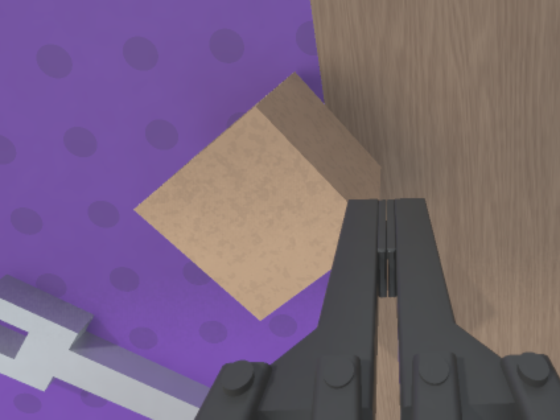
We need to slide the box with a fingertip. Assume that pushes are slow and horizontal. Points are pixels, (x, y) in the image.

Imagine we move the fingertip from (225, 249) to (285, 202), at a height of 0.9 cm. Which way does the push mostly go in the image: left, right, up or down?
right

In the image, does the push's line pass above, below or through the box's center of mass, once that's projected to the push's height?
Below it

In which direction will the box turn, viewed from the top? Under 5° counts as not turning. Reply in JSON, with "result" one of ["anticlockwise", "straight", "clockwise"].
{"result": "anticlockwise"}
